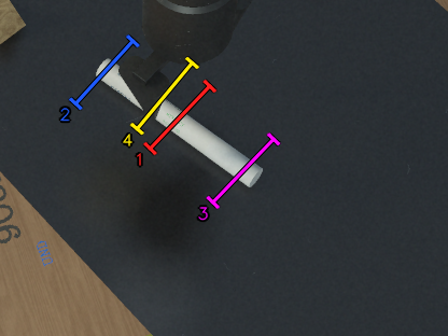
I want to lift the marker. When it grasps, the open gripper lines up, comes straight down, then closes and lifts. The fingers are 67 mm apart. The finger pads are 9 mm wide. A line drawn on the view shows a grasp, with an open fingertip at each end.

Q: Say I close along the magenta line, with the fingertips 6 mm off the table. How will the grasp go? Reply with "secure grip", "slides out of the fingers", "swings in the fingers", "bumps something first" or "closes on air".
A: secure grip
